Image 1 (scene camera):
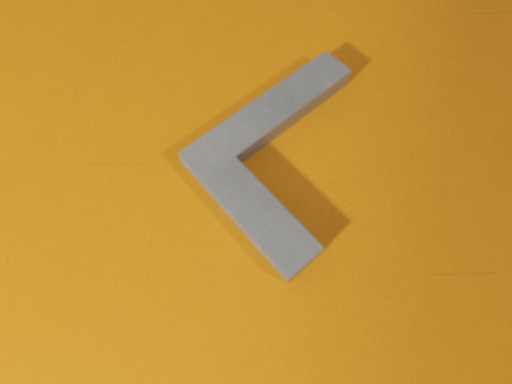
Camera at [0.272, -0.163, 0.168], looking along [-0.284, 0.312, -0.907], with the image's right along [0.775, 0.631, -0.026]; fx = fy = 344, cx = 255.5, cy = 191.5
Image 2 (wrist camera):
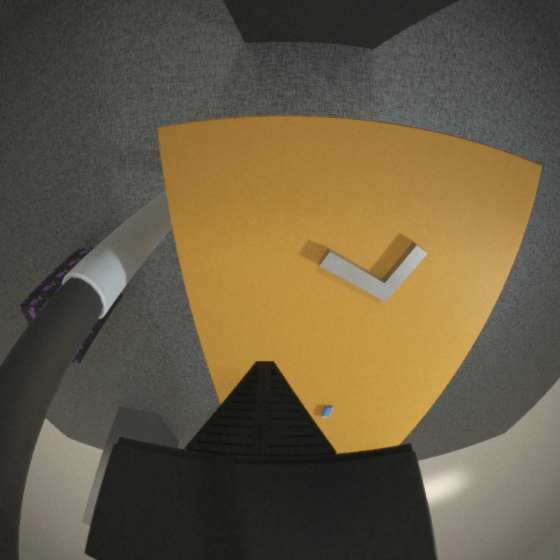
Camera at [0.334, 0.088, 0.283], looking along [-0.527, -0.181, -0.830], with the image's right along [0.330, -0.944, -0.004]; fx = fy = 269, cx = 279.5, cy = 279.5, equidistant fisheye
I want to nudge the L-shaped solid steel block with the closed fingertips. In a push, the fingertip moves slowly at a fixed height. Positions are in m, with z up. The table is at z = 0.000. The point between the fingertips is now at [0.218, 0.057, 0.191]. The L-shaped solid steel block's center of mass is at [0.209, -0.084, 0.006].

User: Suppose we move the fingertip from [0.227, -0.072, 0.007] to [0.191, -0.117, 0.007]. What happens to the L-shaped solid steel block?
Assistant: It slides, and turns clockwise by about 15° (seen from above).
